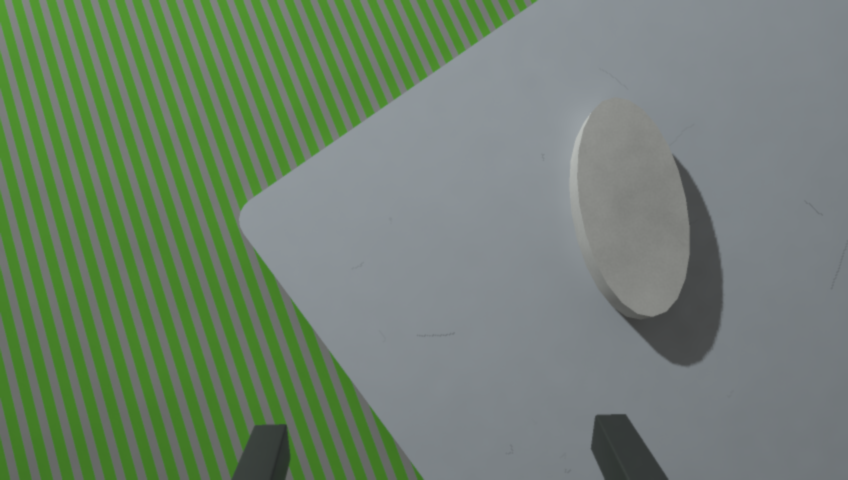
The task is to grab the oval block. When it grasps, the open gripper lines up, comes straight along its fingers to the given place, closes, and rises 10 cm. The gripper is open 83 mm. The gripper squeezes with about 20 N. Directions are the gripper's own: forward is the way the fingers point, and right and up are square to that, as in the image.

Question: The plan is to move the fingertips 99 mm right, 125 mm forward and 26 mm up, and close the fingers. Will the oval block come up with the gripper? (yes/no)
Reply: yes

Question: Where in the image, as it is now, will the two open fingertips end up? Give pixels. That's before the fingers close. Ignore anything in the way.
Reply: [545, 203] and [719, 201]

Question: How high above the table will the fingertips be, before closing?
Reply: 11 mm

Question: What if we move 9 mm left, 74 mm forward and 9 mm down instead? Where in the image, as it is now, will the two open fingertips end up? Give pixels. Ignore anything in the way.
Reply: [302, 329] and [509, 325]

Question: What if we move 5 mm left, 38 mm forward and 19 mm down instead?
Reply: [300, 409] and [539, 402]

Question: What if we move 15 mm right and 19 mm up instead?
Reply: [338, 382] and [654, 373]

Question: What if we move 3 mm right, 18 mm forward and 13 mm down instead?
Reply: [313, 433] and [578, 425]

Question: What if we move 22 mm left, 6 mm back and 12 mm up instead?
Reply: [191, 422] and [521, 412]

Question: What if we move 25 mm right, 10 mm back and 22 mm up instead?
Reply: [378, 396] and [716, 386]

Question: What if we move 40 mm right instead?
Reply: [437, 437] and [735, 428]

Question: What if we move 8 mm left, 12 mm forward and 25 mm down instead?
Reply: [277, 479] and [546, 470]
